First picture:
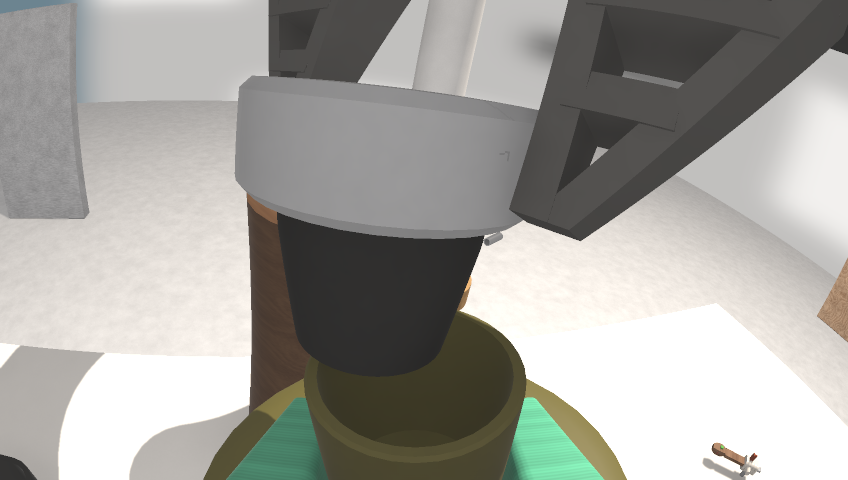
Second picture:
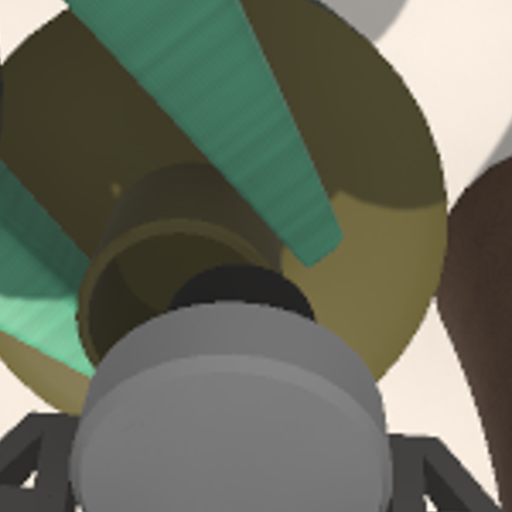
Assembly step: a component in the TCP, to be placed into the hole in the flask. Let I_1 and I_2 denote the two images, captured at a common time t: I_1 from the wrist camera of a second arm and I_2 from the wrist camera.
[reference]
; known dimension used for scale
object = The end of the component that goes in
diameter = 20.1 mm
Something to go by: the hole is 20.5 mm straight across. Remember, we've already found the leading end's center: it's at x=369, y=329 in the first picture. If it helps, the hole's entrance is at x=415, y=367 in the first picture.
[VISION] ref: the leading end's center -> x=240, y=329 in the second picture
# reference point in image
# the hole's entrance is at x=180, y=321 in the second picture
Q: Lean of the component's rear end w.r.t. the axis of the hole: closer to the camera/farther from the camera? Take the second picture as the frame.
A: farther
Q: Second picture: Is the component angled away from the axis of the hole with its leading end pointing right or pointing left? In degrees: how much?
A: 1 degree right
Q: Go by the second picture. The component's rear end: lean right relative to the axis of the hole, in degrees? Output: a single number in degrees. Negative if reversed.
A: -1
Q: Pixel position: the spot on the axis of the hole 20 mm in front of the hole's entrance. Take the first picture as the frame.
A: x=415, y=182
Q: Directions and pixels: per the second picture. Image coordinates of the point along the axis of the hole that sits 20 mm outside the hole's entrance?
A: x=166, y=410
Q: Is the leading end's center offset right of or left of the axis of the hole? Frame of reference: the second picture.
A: right
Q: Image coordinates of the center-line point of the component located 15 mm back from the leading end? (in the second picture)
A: x=234, y=417
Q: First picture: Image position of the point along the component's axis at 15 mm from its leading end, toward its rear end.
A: x=383, y=197
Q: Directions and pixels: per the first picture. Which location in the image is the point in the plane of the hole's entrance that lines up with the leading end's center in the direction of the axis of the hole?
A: x=370, y=340
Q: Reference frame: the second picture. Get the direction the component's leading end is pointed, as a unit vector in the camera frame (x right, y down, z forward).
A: [0.04, -0.60, 0.80]
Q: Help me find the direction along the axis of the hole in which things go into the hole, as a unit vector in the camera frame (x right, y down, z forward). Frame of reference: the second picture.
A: [0.01, -0.45, 0.89]
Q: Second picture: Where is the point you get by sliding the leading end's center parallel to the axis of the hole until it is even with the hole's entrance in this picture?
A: x=240, y=323
